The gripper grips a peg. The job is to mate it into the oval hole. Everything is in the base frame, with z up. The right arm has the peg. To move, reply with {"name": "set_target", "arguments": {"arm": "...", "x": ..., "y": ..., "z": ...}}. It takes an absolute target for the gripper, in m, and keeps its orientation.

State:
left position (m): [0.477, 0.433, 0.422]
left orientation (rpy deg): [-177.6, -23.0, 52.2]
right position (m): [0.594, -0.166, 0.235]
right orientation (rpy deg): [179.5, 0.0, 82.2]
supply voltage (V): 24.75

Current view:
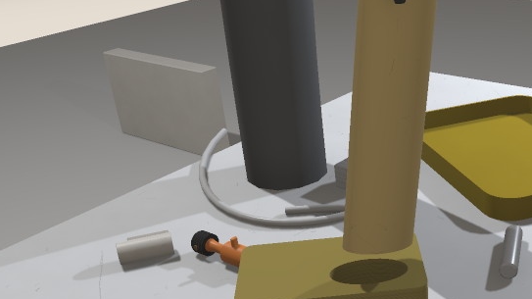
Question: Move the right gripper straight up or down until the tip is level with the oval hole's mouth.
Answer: {"name": "set_target", "arguments": {"arm": "right", "x": 0.594, "y": -0.166, "z": 0.220}}

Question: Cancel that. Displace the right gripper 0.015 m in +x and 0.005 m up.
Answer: {"name": "set_target", "arguments": {"arm": "right", "x": 0.609, "y": -0.166, "z": 0.240}}

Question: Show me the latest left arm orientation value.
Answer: [-177.6, -23.0, 52.2]
